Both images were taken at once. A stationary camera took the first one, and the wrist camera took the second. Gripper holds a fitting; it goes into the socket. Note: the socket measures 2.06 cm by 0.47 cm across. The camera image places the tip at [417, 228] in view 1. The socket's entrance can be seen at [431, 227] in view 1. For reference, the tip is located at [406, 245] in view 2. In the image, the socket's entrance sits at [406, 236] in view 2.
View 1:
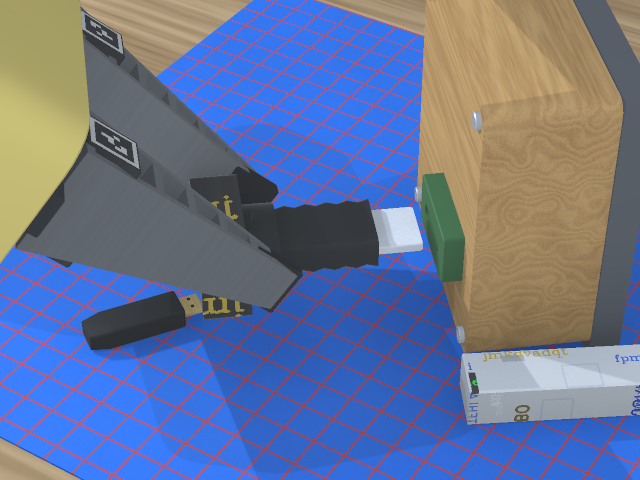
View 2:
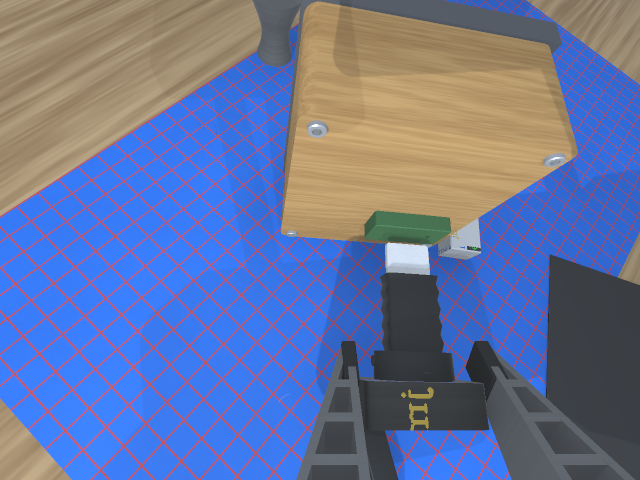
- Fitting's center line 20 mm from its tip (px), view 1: [354, 233]
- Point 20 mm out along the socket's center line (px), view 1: [368, 233]
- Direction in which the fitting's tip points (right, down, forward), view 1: [0.99, -0.09, 0.11]
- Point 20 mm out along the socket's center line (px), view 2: [409, 280]
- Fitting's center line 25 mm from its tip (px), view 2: [409, 302]
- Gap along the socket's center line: 4 mm
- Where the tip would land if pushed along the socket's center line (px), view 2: [405, 235]
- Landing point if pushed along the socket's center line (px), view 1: [431, 227]
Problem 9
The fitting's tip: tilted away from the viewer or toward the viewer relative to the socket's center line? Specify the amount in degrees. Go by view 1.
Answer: 0.0 deg
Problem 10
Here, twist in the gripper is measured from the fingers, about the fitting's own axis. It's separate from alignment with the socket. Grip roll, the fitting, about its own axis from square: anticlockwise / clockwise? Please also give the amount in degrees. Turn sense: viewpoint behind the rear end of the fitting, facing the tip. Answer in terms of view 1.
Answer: 9.4 deg clockwise
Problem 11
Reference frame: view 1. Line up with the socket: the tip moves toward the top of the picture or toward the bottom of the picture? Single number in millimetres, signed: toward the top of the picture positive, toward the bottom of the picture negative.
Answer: 0
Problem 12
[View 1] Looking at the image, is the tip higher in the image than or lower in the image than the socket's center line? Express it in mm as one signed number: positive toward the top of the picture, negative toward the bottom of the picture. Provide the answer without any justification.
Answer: 0
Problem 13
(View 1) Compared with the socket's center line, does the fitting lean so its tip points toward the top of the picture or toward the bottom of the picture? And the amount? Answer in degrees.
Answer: 0.2 deg down
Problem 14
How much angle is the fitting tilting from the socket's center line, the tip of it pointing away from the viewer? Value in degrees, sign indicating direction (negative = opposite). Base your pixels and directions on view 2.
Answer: 0.1
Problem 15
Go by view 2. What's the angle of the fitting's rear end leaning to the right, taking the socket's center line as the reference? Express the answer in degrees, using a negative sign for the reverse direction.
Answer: -0.1
